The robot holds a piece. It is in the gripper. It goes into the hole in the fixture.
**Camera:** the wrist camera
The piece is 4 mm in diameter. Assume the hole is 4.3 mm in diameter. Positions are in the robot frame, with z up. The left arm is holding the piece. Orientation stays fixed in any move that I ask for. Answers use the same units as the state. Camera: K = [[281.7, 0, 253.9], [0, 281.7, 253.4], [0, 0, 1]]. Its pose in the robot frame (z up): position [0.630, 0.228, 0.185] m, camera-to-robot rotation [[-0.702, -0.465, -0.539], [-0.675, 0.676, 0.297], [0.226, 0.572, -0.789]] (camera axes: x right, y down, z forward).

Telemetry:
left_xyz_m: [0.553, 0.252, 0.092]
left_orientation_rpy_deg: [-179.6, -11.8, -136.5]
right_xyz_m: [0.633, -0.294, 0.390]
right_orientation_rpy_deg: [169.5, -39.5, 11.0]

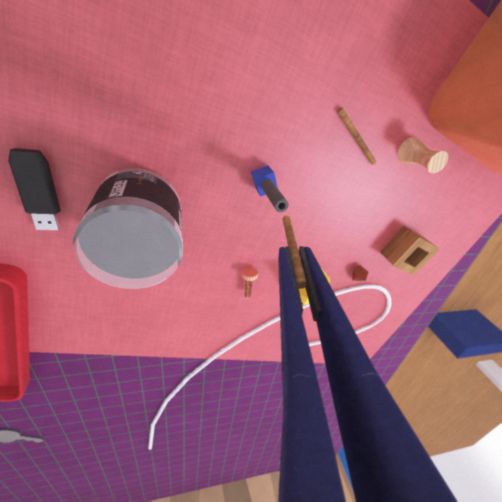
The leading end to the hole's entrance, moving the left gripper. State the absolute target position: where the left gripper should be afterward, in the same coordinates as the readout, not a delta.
[0.549, 0.251, 0.075]
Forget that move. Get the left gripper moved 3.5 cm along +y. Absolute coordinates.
[0.553, 0.287, 0.092]
